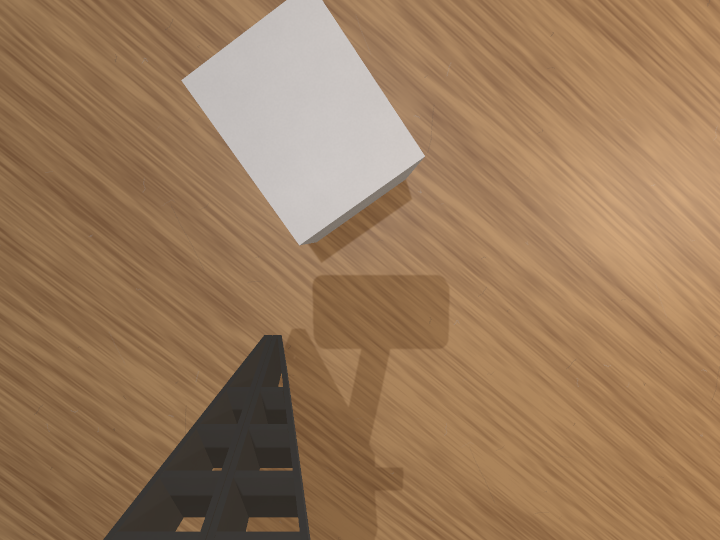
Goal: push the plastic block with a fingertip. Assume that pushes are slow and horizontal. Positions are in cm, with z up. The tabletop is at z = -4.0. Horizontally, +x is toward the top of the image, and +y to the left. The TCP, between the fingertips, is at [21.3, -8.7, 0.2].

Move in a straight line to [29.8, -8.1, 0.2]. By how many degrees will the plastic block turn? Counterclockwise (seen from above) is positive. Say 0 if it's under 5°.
-16

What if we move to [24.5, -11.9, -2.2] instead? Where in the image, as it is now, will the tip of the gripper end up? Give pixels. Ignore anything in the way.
[353, 269]
